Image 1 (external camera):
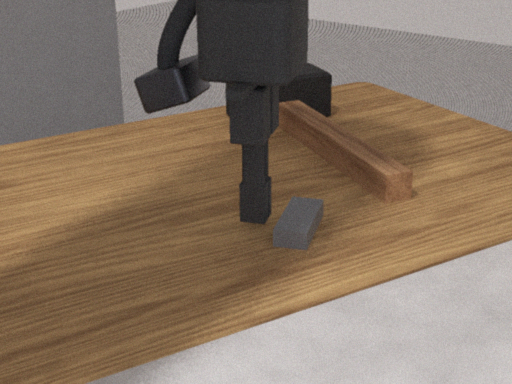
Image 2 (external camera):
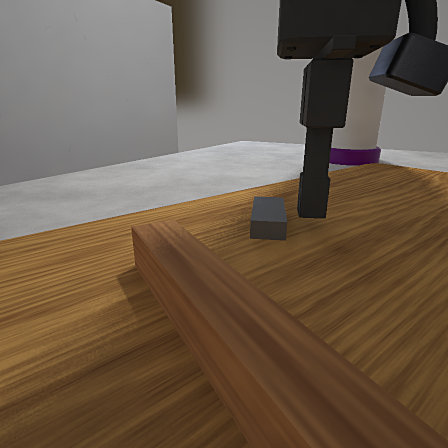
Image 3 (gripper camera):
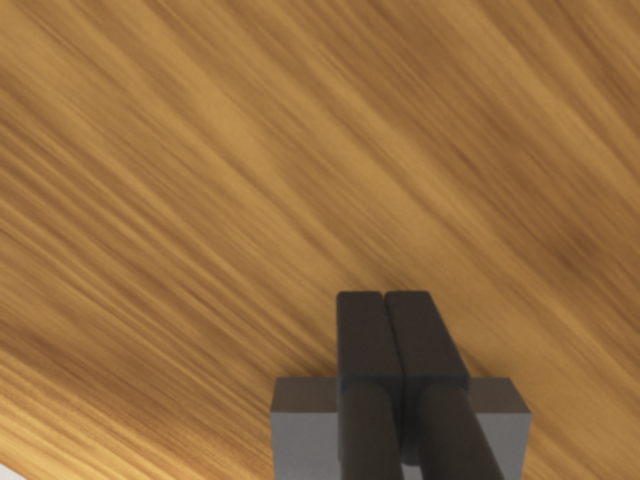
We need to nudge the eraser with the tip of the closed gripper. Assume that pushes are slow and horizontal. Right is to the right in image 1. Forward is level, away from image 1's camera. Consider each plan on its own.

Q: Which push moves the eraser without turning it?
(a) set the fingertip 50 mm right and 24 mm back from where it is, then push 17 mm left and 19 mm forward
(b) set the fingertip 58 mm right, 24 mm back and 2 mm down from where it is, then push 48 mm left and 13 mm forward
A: (a)

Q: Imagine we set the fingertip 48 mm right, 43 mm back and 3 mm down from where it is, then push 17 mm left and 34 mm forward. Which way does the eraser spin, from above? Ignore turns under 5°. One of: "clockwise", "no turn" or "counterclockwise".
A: clockwise

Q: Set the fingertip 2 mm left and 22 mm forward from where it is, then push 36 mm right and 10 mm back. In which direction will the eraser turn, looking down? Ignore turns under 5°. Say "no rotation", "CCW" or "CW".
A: CW

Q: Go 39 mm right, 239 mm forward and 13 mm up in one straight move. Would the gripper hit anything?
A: Yes

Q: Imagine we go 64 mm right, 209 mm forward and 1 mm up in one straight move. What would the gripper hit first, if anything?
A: The mallet

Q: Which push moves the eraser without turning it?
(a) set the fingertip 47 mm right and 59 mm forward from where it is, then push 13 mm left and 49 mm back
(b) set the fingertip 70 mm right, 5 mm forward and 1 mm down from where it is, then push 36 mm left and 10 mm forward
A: (a)

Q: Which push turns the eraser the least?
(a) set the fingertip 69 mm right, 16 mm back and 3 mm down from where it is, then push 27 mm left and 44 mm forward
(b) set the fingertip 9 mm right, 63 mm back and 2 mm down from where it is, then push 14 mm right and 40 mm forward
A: (b)
